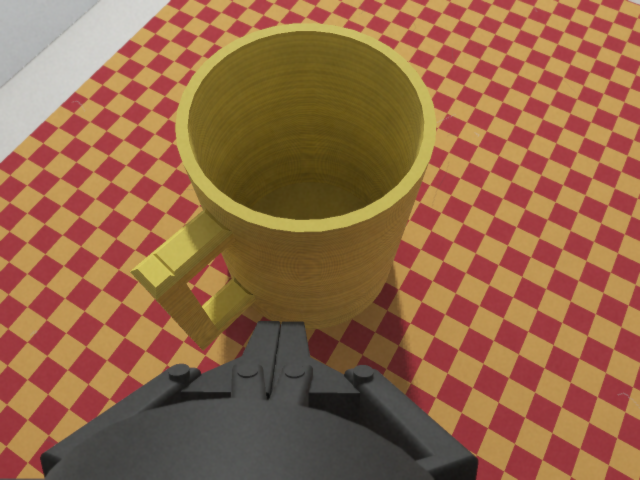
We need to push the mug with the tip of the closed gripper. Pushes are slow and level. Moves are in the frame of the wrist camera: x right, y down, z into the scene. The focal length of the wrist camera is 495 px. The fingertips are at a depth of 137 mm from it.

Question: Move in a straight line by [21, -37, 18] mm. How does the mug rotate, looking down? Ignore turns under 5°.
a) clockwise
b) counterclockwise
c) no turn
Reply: b

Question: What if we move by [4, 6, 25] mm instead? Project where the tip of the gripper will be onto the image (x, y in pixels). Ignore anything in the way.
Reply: [300, 339]
